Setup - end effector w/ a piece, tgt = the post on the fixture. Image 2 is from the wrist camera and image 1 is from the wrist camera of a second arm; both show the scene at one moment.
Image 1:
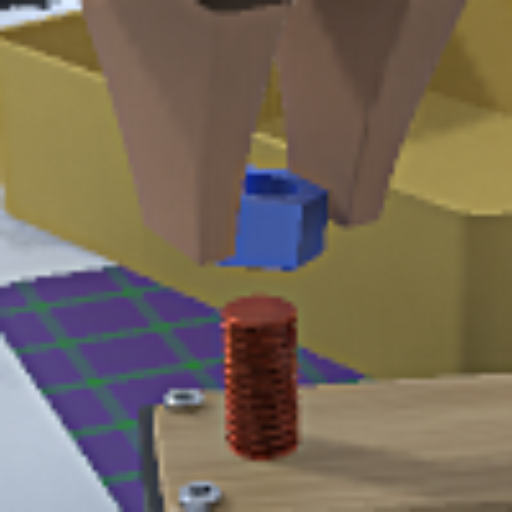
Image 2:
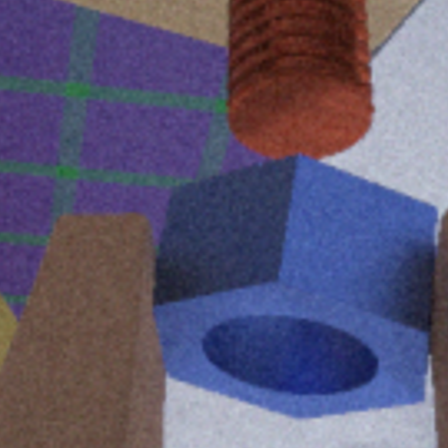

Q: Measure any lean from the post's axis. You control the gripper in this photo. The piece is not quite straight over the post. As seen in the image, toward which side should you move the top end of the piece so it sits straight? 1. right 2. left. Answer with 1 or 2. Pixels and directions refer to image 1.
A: 2

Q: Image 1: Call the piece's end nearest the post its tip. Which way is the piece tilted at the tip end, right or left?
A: Left

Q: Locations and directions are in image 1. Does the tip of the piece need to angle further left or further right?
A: Further right

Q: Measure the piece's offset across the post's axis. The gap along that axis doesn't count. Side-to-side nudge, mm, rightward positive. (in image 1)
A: 1 mm

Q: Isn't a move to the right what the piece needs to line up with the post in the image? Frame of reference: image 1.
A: Yes

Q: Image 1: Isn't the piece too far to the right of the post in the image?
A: No

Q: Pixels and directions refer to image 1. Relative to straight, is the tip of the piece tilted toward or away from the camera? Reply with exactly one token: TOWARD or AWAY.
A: TOWARD

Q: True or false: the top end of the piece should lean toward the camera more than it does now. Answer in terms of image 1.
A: True
